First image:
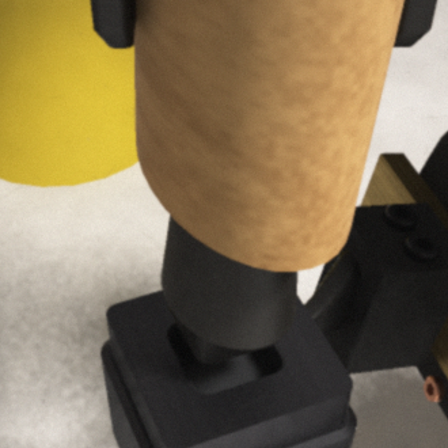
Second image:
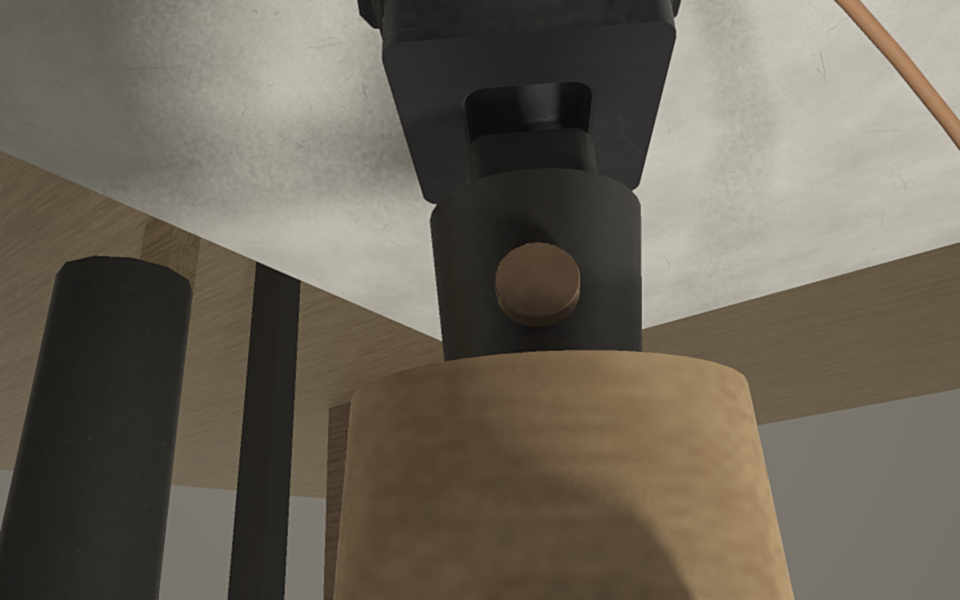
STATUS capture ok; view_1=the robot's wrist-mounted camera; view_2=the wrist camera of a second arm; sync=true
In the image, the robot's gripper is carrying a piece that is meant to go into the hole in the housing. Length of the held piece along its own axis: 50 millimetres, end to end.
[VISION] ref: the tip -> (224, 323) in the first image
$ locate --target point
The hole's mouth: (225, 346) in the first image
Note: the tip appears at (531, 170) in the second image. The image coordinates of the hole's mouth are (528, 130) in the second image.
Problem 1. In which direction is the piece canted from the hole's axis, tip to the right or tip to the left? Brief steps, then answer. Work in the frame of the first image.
Tip at (224, 323)
30 mm back along its center line: (246, 105)
If it were straight, that would be at (228, 109)
The difference has a component of 17.1 px to the right
At about 10.73 px/mm, that's 17.1 / 10.73 = 1.6 mm
Its back end leans asin(1.6 / 30) = 3° that way, so its tip points to the left
Answer: Left
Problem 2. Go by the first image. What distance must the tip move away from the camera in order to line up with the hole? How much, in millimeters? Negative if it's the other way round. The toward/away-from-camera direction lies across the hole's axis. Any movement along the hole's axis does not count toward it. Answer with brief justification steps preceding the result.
The first image: tip at (224, 323), hole at (225, 346)
The second image: tip at (531, 170), hole at (528, 130)
Let g be the gap along the axis, d the offset away from the first image's camera, and s the offset to the right in the first image
s ≈ -0.2 mm
In the first image it looks 2.8 mm out along the axis: 0.64 g + 0.77 d = 2.8
In the second image it looks 3.7 mm out along the axis: 0.78 g - 0.27 d - 0.57 s = 3.7
Solving: g = 4.5 mm, d = -0.1 mm
Answer: 0.1
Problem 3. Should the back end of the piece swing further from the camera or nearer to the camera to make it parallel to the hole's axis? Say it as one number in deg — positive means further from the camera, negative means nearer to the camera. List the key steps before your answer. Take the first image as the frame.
If it were straight, the piece would be seen about 41° from end-on
It's seen about 43° from end-on
Its back end leans 43 - 41 = 2° further from the camera, so its tip points nearer to the camera
Answer: -2
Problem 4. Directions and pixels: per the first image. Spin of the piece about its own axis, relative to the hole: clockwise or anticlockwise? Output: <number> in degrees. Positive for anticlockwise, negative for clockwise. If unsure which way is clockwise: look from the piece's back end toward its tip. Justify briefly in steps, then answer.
Across its tip, its midline runs from (183, 335) to (264, 311)
Matched to the hole, that would run from (183, 334) to (264, 312)
So it's rolled about 1° anticlockwise
Answer: 1
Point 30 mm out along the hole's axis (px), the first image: (229, 149)
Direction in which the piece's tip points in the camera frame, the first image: [-0.05, 0.63, 0.78]
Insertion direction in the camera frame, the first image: [0.01, 0.61, 0.79]
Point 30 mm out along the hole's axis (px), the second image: (547, 437)
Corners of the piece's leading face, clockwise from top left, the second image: (468, 136), (590, 126), (585, 199), (481, 207)
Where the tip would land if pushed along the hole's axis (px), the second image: (528, 131)
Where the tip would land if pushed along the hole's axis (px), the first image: (224, 347)
